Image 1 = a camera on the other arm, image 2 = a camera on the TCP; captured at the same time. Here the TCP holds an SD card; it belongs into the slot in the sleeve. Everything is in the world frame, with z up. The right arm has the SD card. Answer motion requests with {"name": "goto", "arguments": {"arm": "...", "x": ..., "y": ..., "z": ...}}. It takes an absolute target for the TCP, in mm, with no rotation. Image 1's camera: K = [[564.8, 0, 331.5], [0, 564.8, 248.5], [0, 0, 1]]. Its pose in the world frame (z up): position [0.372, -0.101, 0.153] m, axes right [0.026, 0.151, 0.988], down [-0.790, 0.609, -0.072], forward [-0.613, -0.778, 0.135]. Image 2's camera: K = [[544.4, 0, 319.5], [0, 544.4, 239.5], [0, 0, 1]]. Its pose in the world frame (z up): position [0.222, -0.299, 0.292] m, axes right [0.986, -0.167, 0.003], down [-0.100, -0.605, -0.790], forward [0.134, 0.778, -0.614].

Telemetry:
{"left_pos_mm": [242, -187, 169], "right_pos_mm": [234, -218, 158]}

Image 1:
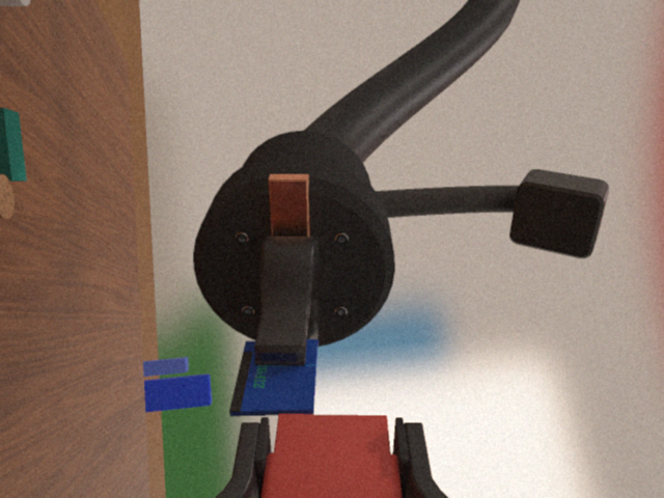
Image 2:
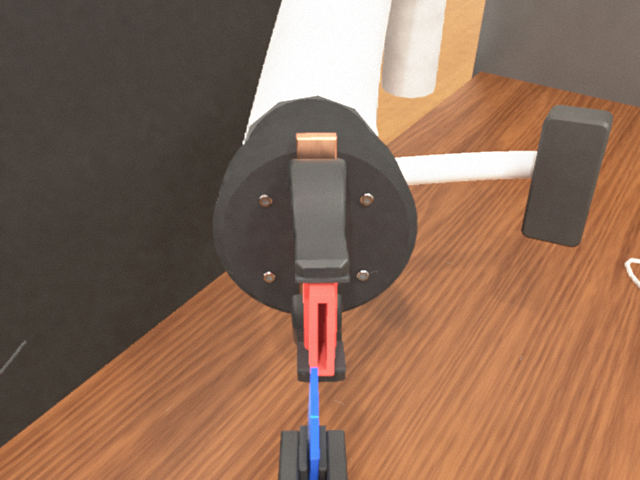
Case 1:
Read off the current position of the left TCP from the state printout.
[242, -187, 169]
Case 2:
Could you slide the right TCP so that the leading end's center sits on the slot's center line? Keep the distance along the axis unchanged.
{"name": "goto", "arguments": {"arm": "right", "x": 238, "y": -216, "z": 175}}
